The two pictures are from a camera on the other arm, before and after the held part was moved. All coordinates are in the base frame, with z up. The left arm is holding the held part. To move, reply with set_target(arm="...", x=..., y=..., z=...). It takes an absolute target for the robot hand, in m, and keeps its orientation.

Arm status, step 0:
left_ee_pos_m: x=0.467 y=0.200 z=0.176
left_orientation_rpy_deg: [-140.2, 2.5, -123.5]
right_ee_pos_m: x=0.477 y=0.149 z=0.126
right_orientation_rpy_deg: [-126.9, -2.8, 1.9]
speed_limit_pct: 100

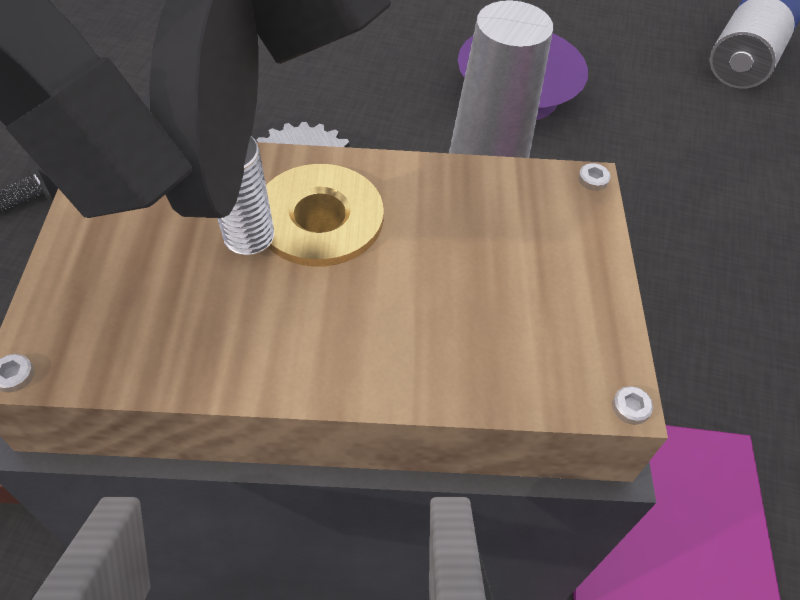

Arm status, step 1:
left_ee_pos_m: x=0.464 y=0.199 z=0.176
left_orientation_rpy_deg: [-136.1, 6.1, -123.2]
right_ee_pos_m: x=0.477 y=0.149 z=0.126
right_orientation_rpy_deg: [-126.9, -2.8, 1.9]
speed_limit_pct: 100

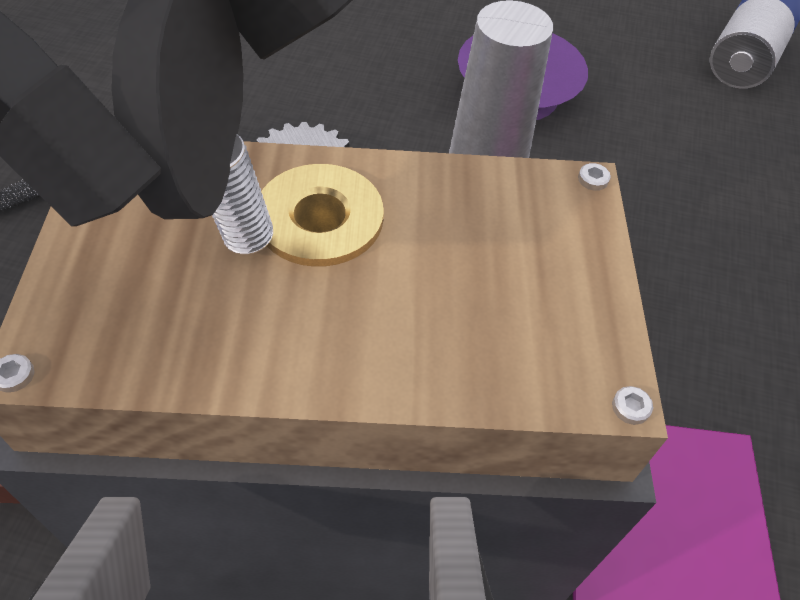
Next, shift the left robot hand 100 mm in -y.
set_target(arm="left", x=0.464, y=0.099, z=0.176)
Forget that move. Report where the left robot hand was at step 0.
x=0.467 y=0.200 z=0.176
